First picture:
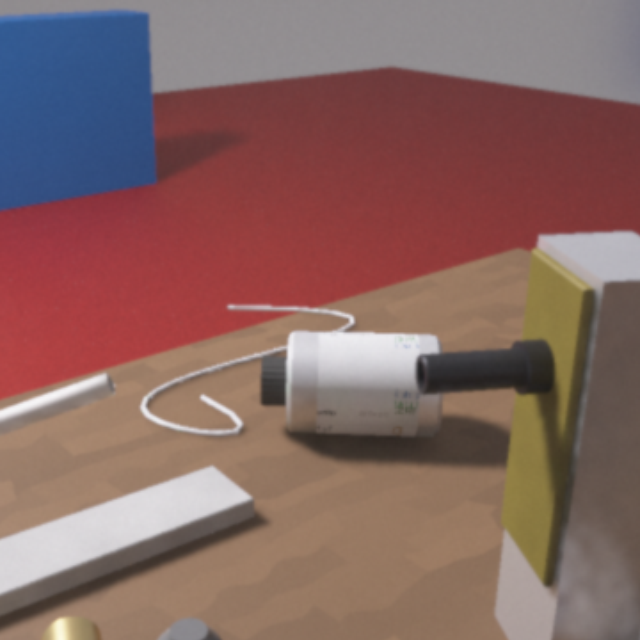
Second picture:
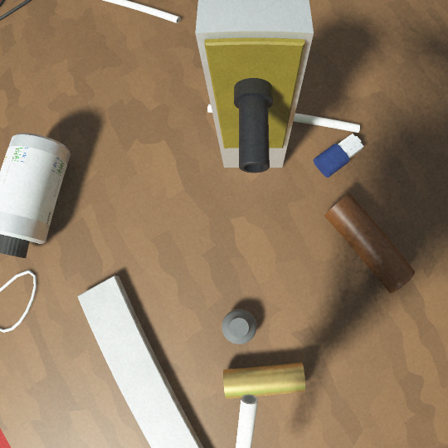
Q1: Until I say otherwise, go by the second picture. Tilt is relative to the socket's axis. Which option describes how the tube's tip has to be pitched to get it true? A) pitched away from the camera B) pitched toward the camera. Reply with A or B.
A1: A

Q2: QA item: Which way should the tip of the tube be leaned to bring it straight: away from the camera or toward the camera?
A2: The tip should be leaned 20° away from the camera.

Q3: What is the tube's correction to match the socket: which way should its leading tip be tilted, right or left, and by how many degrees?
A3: Left, 5 degrees

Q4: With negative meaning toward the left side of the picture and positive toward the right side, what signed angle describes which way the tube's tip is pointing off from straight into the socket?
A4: +5°

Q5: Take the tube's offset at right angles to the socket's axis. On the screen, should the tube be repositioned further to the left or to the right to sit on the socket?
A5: It should be repositioned further to the right.

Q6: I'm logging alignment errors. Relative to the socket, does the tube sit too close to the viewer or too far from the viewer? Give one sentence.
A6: It sits too close to the viewer.

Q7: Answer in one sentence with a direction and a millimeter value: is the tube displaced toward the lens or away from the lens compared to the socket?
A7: It is displaced 2.5 mm toward the lens.

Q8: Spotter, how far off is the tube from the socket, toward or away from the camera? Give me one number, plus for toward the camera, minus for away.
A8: +2.5 mm
